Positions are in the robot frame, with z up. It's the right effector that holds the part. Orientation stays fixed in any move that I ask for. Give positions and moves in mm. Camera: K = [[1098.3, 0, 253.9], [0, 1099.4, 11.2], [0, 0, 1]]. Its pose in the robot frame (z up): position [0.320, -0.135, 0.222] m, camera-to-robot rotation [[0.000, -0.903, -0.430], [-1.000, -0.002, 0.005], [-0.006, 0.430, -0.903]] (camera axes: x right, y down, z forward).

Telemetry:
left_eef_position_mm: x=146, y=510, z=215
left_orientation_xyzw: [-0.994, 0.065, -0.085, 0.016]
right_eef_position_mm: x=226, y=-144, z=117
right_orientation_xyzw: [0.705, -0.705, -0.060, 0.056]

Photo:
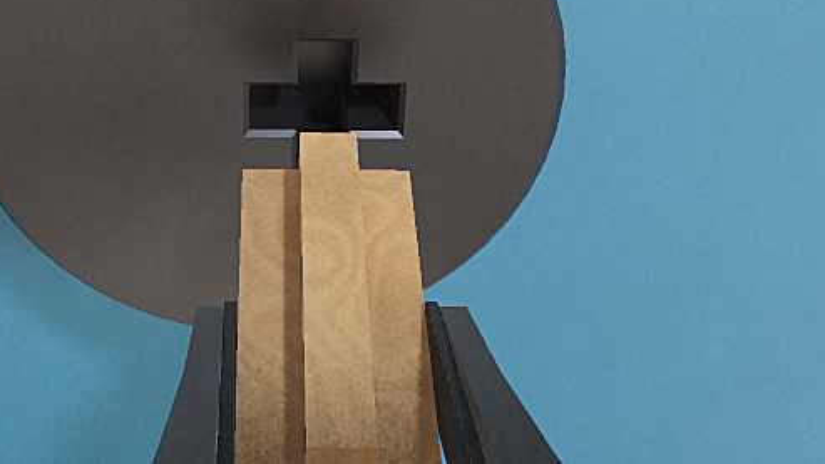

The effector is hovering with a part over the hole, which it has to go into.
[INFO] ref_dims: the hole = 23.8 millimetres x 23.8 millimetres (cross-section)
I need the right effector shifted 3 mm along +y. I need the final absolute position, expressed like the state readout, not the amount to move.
x=226, y=-141, z=117
